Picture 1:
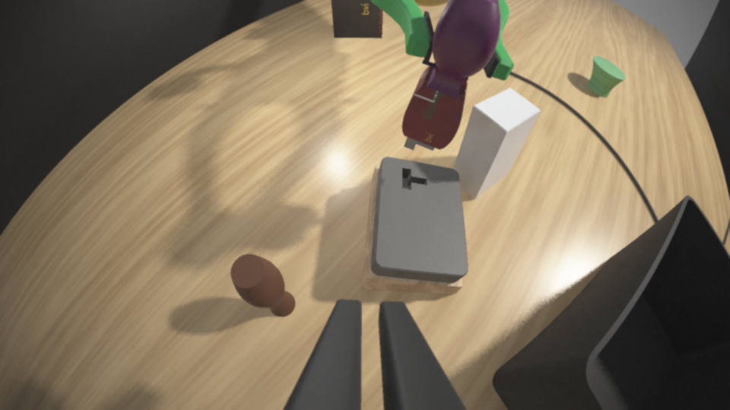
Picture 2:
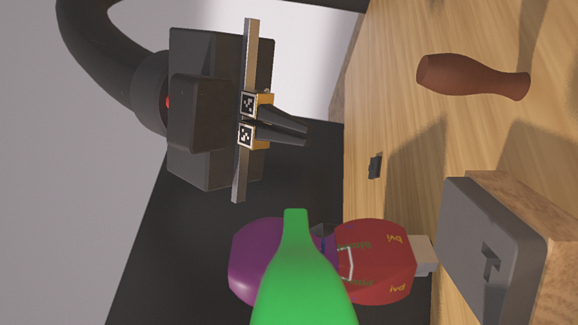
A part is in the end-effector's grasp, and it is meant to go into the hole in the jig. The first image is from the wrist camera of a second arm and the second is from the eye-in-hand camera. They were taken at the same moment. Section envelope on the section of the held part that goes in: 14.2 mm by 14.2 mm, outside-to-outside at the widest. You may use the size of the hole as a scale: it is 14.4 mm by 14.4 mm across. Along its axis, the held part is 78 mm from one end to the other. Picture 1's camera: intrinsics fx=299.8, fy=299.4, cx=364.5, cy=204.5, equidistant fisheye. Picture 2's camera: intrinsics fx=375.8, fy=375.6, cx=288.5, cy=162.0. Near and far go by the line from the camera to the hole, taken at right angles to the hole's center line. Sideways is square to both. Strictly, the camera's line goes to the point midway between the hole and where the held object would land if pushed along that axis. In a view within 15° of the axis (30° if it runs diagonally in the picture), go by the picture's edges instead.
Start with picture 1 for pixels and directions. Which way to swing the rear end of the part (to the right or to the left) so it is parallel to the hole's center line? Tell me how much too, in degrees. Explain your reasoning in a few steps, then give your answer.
Leading end at (420, 143)
50 mm back along its center line: (456, 57)
If it were straight, that would be at (456, 57)
The difference has a component of 0.0 px to the left
At about 2.62 px/mm, that's 0.0 / 2.62 = 0.0 mm
Its rear end leans asin(0.0 / 50) = 0° that way
So: 0°
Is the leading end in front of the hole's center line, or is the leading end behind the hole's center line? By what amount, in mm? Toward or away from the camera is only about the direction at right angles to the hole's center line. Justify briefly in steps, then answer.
Picture 1: leading end at (420, 143), hole at (414, 179)
Picture 2: leading end at (429, 260), hole at (488, 265)
Let g be the gap along the axis, d the offset away from picture 1's camera, and s the offset to the right in picture 1
s ≈ -5.2 mm
In picture 1 it looks 17.7 mm out along the axis: 0.65 g + 0.76 d + 0.02 s = 17.7
In picture 2 it looks 20.6 mm out along the axis: 0.89 g - 0.27 d + 0.37 s = 20.6
Solving: g = 25.7 mm, d = 1.4 mm
So: behind, 1.4 mm
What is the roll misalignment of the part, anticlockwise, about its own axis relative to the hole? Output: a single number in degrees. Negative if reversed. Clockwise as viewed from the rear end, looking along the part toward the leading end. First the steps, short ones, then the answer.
Across its leading end, its midline runs from (407, 138) to (433, 148)
Matched to the hole, that would run from (407, 140) to (433, 145)
So it's rolled about 15° clockwise
So: -15
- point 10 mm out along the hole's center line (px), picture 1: (420, 168)
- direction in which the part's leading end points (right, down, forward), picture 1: [-0.15, 0.52, 0.84]
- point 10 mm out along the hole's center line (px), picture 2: (464, 265)
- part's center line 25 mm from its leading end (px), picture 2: (366, 260)
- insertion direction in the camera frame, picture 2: [1.00, 0.00, 0.00]
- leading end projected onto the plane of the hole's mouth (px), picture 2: (494, 260)
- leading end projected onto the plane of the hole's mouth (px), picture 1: (407, 174)
